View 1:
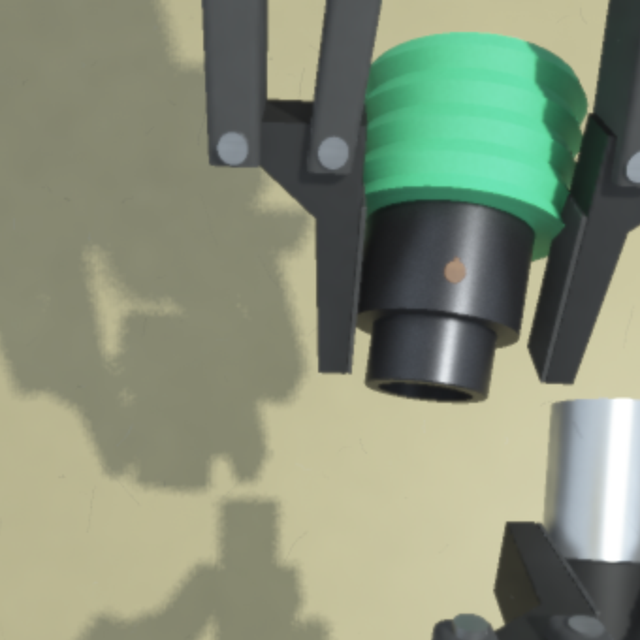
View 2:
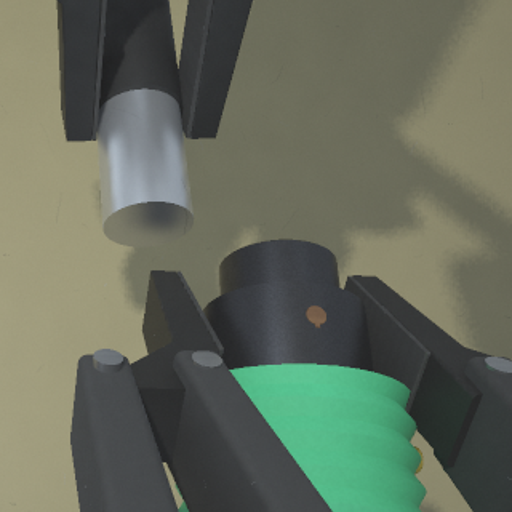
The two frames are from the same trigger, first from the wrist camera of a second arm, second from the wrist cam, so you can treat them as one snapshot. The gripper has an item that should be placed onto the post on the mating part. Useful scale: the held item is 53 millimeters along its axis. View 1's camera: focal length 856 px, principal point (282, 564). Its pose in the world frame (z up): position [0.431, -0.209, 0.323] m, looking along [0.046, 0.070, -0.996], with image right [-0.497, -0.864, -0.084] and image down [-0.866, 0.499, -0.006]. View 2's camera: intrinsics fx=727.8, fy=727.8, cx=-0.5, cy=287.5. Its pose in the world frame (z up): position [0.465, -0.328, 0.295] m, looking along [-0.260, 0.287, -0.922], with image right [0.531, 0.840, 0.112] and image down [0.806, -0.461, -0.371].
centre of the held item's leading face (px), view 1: (425, 392)
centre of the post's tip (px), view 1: (603, 405)
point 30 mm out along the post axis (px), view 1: (616, 224)
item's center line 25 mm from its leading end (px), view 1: (445, 253)
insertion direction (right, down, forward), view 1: [-0.05, 1.00, 0.06]
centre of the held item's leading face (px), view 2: (276, 266)
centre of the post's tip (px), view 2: (148, 225)
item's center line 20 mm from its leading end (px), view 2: (283, 358)
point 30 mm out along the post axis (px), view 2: (162, 375)
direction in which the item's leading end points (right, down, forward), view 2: [0.10, -0.90, 0.43]
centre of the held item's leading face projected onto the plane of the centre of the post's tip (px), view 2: (274, 255)
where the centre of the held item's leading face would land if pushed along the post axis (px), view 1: (424, 405)
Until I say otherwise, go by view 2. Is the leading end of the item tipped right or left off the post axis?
right
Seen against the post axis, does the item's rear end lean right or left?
left
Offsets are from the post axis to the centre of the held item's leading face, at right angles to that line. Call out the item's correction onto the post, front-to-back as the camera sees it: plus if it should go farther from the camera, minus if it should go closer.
-20.3 mm
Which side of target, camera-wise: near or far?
Far.
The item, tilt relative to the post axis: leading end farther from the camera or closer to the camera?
farther
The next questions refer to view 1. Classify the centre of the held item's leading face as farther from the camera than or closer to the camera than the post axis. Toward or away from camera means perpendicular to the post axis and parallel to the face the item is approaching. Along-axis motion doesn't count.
farther
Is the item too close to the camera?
No.
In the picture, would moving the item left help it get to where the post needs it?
No
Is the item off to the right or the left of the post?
It's off to the left.
